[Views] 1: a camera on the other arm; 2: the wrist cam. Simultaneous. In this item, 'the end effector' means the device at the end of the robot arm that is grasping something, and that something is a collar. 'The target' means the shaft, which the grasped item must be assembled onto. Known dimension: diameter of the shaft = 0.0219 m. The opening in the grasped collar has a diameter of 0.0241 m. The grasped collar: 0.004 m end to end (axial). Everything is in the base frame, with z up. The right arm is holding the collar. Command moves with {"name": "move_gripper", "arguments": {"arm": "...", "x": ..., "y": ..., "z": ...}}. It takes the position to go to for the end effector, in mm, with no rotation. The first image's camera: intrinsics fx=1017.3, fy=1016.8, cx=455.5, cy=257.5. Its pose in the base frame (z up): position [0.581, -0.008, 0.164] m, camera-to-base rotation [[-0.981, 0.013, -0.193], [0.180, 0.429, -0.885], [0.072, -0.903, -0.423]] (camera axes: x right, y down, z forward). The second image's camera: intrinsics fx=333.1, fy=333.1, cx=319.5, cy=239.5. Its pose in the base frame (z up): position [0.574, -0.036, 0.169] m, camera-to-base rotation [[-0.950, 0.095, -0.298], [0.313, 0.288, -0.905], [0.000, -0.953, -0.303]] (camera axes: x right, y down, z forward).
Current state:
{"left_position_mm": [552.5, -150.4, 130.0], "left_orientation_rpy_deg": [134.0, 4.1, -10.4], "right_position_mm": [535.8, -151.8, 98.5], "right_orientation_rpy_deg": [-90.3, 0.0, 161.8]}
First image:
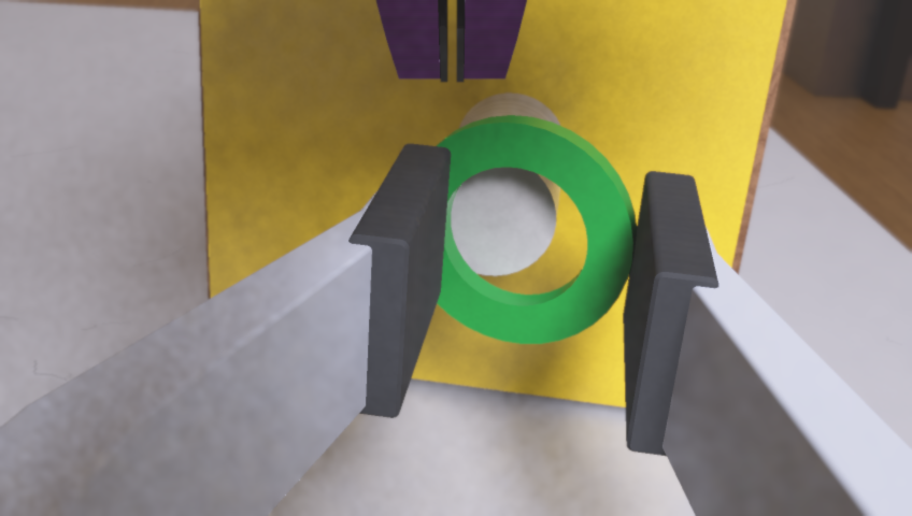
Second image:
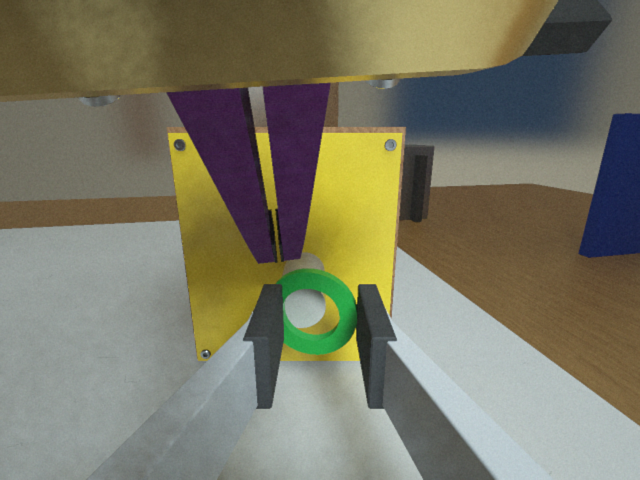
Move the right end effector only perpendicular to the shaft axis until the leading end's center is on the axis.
{"name": "move_gripper", "arguments": {"arm": "right", "x": 540.8, "y": -153.4, "z": 98.4}}
